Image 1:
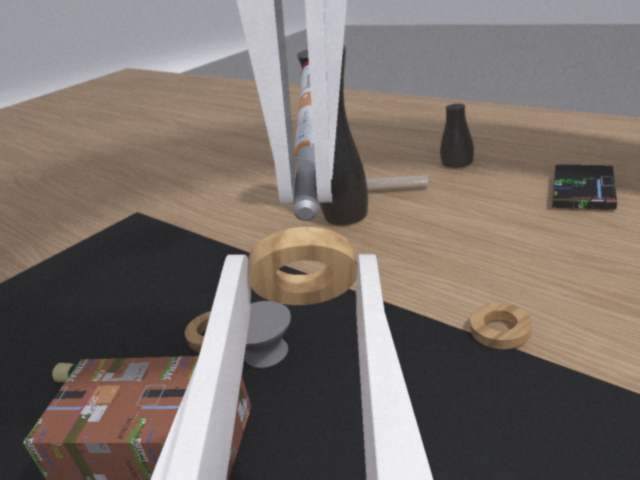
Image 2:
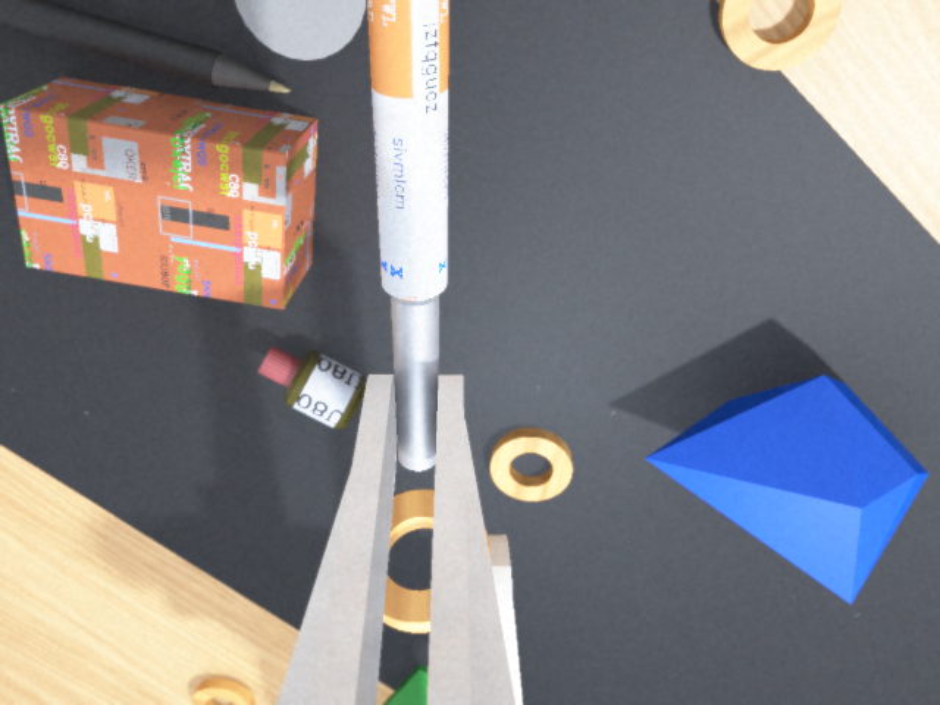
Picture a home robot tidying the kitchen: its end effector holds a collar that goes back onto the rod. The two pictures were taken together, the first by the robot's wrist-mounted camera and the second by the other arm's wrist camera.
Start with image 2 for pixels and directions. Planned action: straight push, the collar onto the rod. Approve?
No. Swing the collar's tail end 5.3° left and 17.3° toward the camera, pivoting on its leading end. Then slide it straight on.
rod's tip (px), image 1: (305, 213)
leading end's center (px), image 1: (302, 259)
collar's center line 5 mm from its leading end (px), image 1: (303, 273)
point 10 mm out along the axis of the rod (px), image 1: (304, 230)
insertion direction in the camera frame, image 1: [0.01, -0.59, 0.81]
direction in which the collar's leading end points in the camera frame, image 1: [-0.08, -0.80, 0.59]
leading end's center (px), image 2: (420, 552)
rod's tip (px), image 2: (418, 461)
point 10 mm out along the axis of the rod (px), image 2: (419, 494)
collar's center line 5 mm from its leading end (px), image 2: (422, 560)
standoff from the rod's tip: 27.2 mm
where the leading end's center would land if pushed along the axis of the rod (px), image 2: (418, 467)
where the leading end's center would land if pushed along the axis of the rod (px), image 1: (304, 209)
